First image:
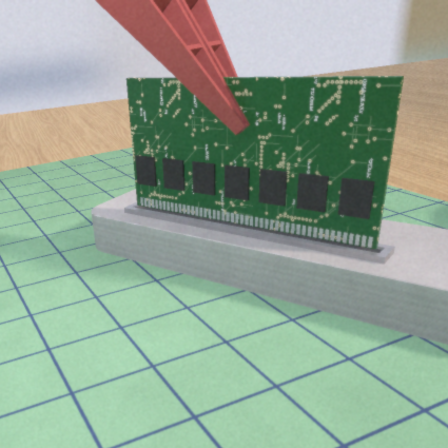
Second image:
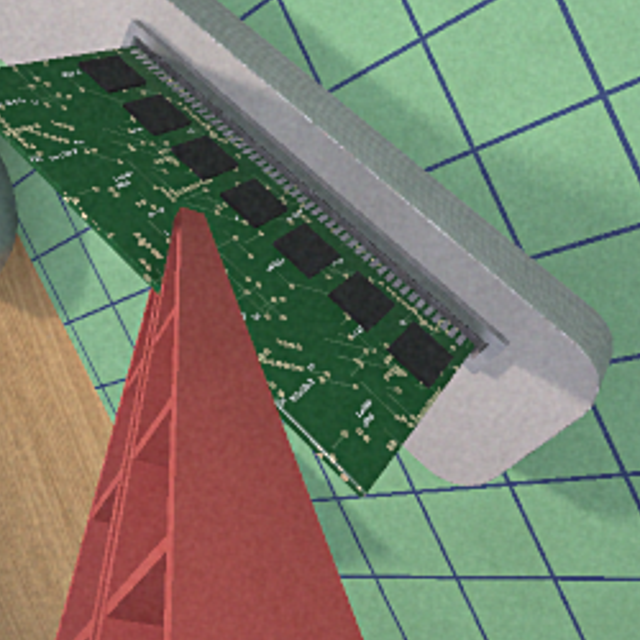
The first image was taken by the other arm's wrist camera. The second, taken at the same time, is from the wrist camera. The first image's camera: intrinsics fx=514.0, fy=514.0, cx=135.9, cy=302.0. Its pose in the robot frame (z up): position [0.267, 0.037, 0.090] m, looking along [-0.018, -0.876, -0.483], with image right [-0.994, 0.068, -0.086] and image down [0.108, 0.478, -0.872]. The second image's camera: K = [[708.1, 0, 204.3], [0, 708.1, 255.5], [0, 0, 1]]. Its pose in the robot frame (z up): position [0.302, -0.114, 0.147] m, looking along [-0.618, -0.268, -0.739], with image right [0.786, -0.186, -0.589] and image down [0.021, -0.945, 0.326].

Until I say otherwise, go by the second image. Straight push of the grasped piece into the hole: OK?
Yes. It's lined up and straight, so slide it straight in.
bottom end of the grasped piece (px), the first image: (239, 223)
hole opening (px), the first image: (239, 224)
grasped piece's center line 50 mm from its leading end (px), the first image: (241, 79)
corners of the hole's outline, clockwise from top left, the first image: (134, 206), (140, 204), (380, 247), (376, 251)
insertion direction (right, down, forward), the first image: [0.09, 0.87, 0.48]
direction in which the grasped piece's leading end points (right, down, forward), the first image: [0.08, 0.87, 0.48]
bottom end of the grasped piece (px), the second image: (290, 185)
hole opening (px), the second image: (290, 184)
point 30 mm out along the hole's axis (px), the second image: (208, 225)
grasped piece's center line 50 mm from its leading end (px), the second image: (135, 262)
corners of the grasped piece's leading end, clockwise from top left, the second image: (144, 52), (465, 335), (460, 340), (141, 57)
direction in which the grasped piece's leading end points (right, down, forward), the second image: [0.59, -0.32, 0.74]
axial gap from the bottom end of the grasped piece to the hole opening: 0.2 mm
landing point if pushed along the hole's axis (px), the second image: (290, 184)
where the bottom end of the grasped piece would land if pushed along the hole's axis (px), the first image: (239, 224)

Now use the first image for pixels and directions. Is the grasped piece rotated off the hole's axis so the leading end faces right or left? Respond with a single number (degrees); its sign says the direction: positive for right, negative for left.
0

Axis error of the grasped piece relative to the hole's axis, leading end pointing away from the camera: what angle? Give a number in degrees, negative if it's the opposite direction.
0
